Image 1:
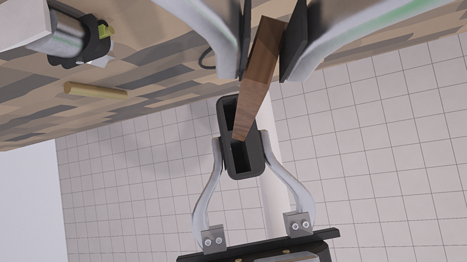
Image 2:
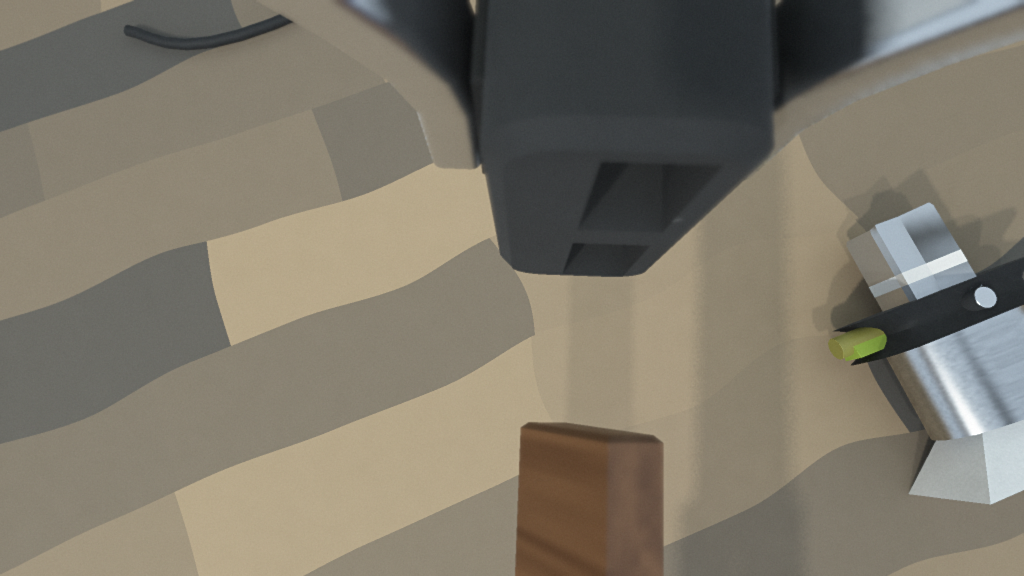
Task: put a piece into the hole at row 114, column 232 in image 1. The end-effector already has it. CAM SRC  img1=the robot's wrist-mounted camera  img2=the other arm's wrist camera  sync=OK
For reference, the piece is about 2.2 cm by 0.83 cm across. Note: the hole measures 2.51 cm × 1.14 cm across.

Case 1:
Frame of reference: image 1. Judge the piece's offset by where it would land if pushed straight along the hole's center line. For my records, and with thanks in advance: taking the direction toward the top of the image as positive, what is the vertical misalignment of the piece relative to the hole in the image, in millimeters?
-13.6 mm
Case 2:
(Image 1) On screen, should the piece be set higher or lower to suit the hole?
higher
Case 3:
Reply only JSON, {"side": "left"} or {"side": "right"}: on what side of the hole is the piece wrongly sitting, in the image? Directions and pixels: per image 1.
{"side": "right"}
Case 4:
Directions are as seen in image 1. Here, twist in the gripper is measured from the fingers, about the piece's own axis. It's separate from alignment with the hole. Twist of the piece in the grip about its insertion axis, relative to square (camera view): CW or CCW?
CW
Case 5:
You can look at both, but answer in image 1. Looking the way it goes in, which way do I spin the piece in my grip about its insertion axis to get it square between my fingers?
Counterclockwise
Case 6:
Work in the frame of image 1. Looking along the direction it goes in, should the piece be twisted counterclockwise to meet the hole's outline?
Yes.
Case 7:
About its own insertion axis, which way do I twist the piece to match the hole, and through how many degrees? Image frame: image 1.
Counterclockwise, through 28 degrees.
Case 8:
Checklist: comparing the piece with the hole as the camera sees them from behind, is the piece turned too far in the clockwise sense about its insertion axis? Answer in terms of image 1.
Yes
